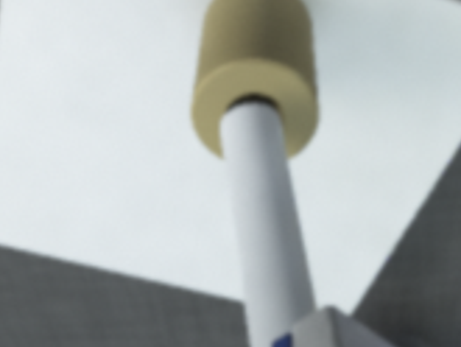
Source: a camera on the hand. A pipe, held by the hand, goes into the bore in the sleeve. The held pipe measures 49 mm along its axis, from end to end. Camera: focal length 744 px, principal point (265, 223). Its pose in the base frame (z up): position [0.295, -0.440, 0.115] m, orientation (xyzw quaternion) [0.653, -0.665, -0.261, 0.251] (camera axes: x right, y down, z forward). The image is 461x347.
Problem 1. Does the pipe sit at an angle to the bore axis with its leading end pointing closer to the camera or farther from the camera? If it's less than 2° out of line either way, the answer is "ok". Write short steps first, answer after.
If it were straight, the pipe would be seen about 35° from end-on
It's seen about 50° from end-on
Its rear end leans 50 - 35 = 15° farther from the camera, so its leading end points closer to the camera
Answer: Closer
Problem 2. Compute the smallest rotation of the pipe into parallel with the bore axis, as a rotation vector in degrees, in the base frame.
[-8, 15, 0]
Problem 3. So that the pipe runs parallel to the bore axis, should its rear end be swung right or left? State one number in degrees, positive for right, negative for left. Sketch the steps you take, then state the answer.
Leading end at (250, 124)
20 mm back along its center line: (274, 270)
If it were straight, that would be at (245, 240)
The difference has a component of 30.8 px right
At about 9.77 px/mm, that's 30.8 / 9.77 = 3.2 mm
Its rear end leans asin(3.2 / 20) = 9° that way, so its leading end points left
Answer: -9
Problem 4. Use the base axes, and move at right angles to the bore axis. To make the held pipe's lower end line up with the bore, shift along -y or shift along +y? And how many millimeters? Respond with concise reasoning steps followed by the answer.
Move right ≈ 0.6 mm, along [-0.06, -1.00, 0.00]
Move farther from the camera ≈ 1.1 mm, along [-1.00, 0.06, 0.00]
y: 0.6 × -1.0 + 1.1 × 0.06 = -0.5 mm
Answer: 0.5 mm -y
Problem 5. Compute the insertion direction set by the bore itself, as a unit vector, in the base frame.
[0.00, 0.00, -1.00]
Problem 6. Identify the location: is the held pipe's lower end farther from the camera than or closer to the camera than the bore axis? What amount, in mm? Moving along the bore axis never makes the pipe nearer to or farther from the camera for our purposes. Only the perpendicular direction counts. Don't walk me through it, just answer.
1.1 mm closer
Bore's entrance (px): (255, 118)
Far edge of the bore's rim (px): (254, 143)
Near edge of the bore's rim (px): (255, 92)
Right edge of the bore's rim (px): (285, 119)
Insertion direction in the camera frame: [0.01, -0.67, 0.74]
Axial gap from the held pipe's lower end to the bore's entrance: 2.9 mm
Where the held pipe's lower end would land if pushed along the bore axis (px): (250, 111)
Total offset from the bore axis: 1.2 mm
